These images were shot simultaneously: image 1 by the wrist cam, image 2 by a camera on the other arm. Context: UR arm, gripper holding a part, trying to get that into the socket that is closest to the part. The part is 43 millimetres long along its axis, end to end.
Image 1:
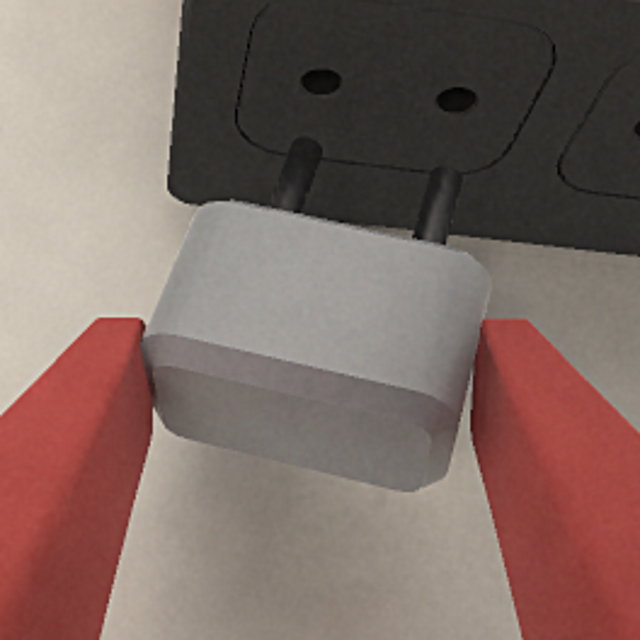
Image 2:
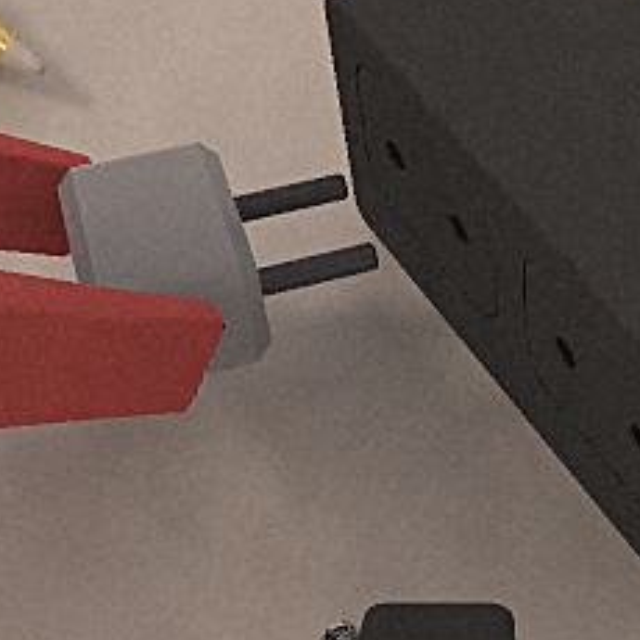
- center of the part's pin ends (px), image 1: x=377, y=160
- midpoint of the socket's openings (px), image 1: x=389, y=93
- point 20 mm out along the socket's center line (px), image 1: x=392, y=213
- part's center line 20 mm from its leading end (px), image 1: x=339, y=276
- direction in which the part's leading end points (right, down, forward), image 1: [0.26, -0.82, 0.51]
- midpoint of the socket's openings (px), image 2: x=426, y=192
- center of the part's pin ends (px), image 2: x=360, y=219
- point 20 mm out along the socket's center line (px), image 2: x=315, y=247
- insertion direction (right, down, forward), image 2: [0.80, -0.45, 0.39]
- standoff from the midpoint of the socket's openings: 11 mm
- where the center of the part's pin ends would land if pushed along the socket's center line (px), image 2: x=420, y=189
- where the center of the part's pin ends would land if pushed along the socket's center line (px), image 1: x=375, y=95

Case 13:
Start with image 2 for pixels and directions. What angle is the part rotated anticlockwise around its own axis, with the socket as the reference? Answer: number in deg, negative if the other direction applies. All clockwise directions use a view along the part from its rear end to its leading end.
11

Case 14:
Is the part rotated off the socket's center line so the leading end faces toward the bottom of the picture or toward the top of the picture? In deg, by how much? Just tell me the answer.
13° down

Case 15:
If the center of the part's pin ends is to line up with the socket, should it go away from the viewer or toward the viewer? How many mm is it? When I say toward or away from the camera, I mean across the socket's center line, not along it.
2 mm toward

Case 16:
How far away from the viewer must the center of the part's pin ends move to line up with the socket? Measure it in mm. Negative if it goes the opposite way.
-2

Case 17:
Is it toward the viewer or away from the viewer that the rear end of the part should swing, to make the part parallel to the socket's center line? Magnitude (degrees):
8° toward

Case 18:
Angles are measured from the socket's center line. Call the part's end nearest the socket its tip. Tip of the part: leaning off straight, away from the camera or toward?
Toward

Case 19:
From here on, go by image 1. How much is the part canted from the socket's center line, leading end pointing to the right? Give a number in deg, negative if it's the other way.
14

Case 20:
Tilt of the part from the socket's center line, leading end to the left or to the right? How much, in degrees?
14° right
